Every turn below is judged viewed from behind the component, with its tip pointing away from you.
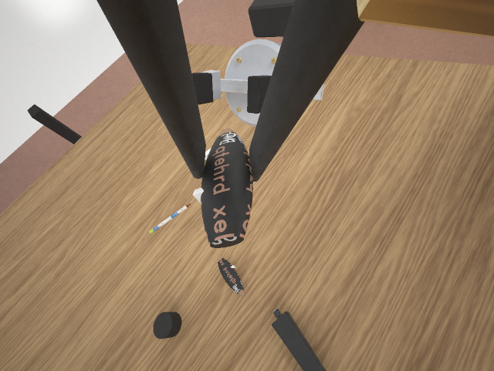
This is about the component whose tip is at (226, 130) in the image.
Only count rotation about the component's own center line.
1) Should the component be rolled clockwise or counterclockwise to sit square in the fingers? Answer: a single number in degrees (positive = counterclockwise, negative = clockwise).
-27.1
